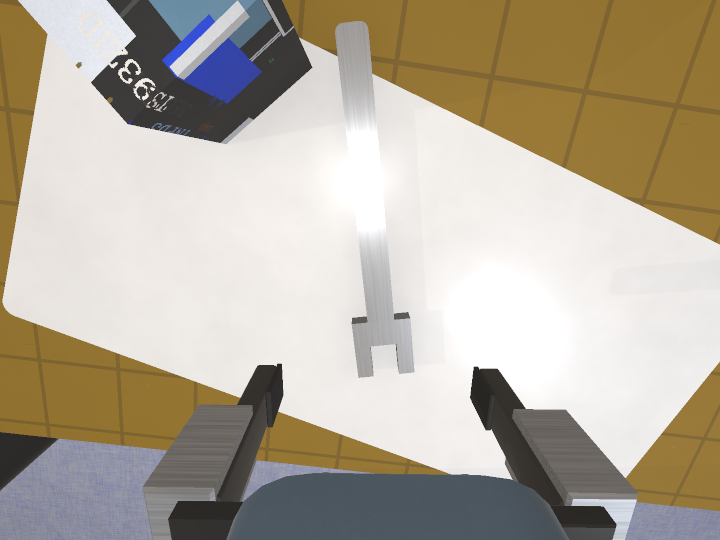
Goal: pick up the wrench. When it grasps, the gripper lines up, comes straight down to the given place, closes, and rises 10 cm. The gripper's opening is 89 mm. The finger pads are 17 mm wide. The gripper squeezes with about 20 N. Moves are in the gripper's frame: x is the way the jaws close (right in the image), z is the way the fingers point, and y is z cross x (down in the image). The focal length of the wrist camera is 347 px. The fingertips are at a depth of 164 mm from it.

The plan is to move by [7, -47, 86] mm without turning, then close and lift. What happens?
It's held firmly, and lifts cleanly.

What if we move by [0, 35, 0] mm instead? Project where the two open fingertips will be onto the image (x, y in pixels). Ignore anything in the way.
[286, 441] and [464, 443]

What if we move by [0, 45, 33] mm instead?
[297, 413] and [446, 415]
